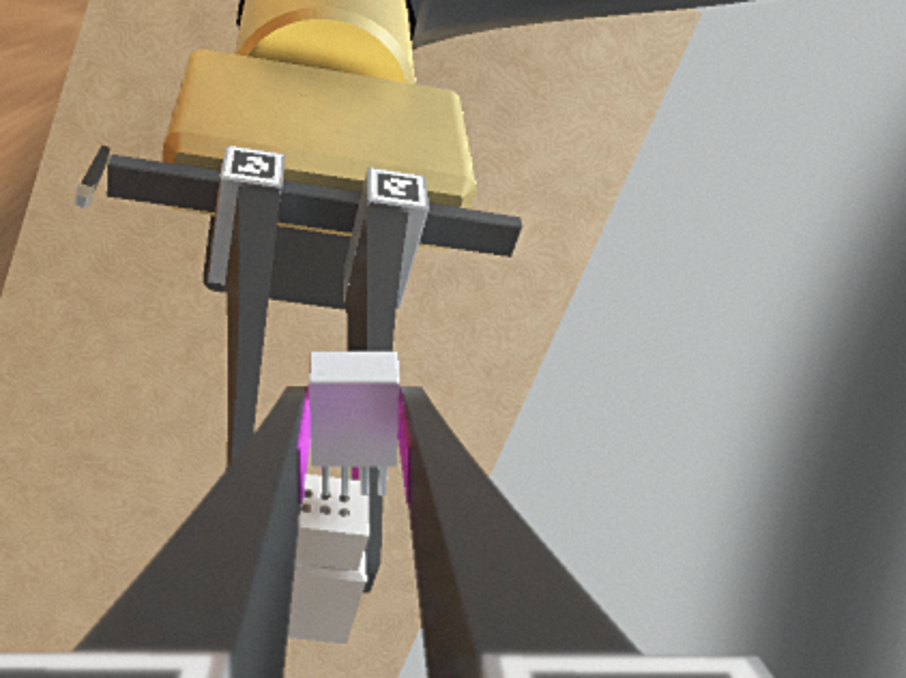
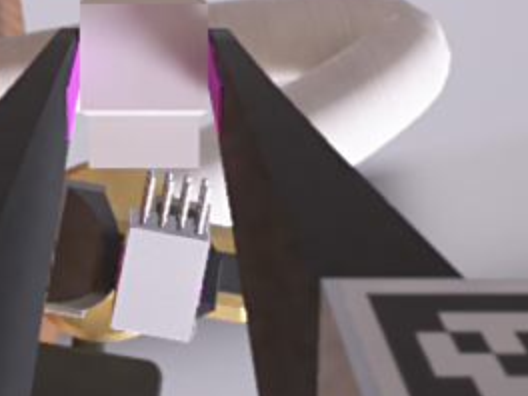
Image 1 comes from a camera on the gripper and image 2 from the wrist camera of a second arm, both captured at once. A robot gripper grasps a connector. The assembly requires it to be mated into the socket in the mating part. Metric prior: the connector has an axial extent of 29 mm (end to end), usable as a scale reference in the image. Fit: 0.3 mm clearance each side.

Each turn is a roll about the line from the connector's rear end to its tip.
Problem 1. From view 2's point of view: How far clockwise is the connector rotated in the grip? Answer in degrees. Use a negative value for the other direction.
0
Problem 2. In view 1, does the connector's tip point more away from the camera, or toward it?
away
